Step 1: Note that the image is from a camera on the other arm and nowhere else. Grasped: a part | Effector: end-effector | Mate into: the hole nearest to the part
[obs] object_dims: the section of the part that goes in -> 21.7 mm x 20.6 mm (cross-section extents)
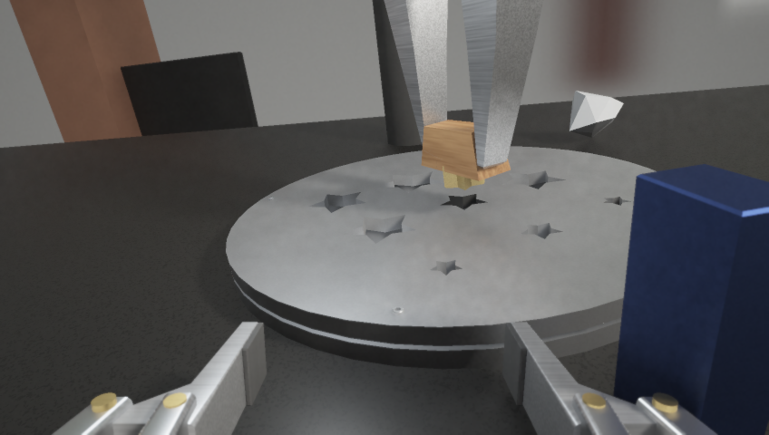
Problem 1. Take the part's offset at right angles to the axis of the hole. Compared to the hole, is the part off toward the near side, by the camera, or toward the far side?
Toward the near side, 5.4 mm.
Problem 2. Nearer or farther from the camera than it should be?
nearer
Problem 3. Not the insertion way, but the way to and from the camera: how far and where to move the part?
5.4 mm farther from the camera
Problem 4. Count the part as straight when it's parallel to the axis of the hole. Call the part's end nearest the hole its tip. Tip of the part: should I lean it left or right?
Left.
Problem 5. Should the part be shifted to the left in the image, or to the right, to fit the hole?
It should be shifted to the left.
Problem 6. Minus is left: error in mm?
1.1 mm
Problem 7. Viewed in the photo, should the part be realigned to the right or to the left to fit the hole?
Left
